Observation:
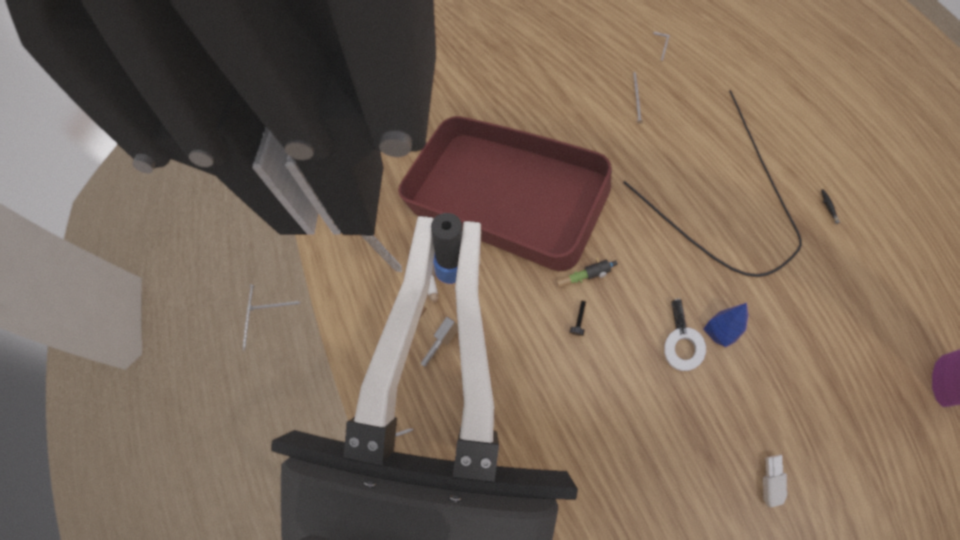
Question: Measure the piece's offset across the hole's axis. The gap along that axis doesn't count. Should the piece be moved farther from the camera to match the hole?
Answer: Yes
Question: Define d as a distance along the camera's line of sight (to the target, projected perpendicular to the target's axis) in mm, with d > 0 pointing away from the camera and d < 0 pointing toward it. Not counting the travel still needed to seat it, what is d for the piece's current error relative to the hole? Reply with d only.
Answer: -17
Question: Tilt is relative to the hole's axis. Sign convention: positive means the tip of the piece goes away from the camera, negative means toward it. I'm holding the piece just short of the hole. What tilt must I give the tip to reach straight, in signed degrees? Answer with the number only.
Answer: -5
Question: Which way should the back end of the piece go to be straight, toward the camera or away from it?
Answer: Away from the camera, by 5°.
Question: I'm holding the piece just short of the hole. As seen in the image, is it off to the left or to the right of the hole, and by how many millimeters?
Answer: To the left, 21 mm
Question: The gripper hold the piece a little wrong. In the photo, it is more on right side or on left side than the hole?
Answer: Left side
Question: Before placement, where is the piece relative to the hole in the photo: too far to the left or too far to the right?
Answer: It's too far to the left.
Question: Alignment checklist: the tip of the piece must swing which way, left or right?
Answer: left
